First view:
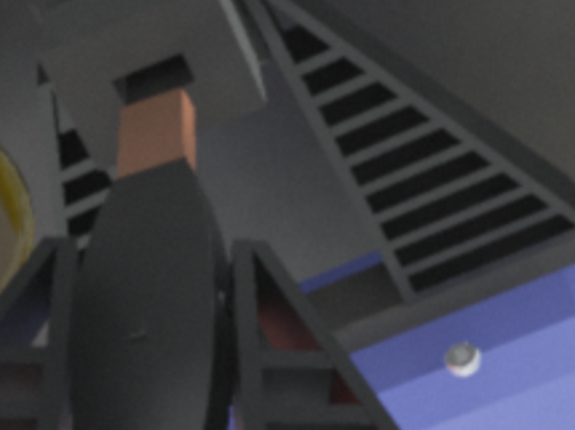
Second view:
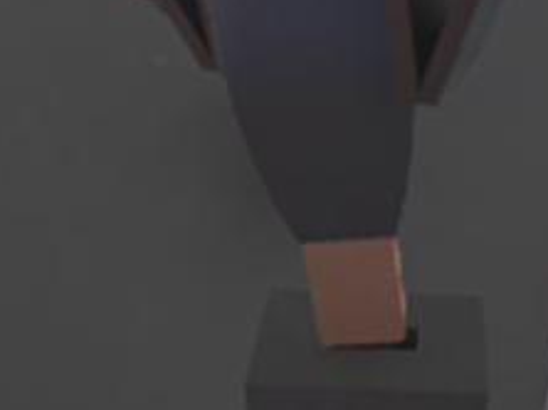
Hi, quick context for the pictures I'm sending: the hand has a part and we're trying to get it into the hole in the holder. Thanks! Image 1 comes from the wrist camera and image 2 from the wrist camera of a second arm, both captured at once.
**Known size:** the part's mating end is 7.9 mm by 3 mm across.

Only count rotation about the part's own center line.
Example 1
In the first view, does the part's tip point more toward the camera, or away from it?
Away

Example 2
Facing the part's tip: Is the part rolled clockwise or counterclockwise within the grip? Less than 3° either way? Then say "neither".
Clockwise

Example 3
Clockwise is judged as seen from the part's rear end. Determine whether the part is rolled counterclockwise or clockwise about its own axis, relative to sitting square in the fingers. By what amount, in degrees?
25.4° counterclockwise

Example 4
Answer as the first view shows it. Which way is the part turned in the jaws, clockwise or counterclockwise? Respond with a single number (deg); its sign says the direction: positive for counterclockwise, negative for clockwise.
25.4
